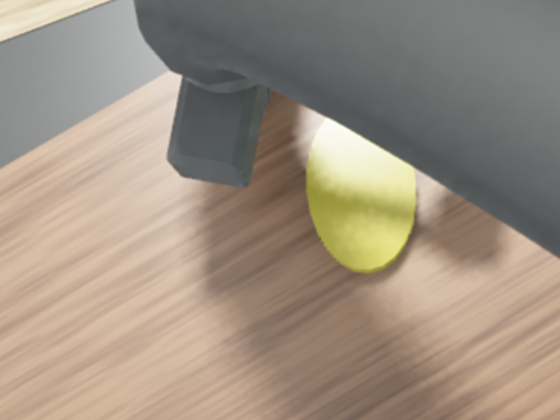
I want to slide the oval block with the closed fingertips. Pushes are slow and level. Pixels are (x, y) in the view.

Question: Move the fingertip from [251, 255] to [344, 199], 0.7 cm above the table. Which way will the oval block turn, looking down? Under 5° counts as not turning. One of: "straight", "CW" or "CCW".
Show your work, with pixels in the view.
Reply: In the view, it goes mostly right.
The center of mass is at [361, 188].
The push's line passes through the center of mass.
Pushing right, through the center of mass, slides it with almost no turn.
Answer: straight
